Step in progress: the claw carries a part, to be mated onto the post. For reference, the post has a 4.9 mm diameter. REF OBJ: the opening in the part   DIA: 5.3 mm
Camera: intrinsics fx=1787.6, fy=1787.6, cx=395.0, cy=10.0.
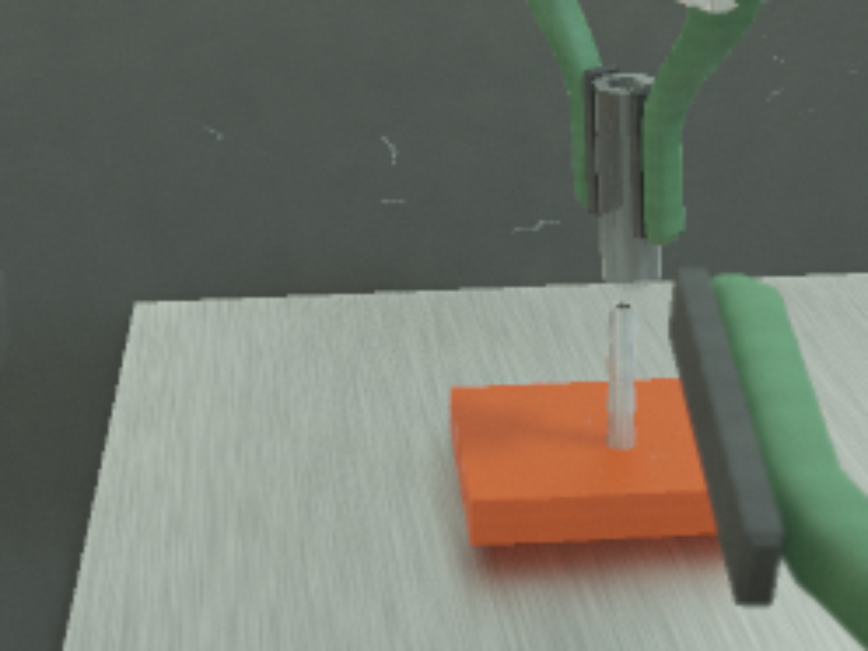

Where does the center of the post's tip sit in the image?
[622, 306]
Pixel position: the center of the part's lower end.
[631, 276]
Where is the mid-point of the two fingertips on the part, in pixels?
[627, 222]
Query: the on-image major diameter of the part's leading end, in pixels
60
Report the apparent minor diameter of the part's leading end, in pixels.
26
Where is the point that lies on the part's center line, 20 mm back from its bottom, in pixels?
[627, 159]
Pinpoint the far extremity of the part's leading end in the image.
[632, 263]
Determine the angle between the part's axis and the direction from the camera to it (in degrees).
64
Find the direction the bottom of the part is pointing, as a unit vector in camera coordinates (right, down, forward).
[0.07, 0.95, 0.29]
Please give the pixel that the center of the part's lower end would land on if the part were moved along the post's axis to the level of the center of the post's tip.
[631, 303]
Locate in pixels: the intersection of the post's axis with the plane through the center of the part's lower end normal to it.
[622, 279]
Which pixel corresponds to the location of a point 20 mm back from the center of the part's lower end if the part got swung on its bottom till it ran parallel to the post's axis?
[633, 157]
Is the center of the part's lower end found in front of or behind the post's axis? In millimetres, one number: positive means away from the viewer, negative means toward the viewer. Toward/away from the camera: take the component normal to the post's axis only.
1.3
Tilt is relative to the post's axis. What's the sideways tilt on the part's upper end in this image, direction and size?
Left, 3°
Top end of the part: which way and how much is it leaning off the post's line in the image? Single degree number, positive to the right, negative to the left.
-3°
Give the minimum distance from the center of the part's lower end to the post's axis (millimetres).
1.9
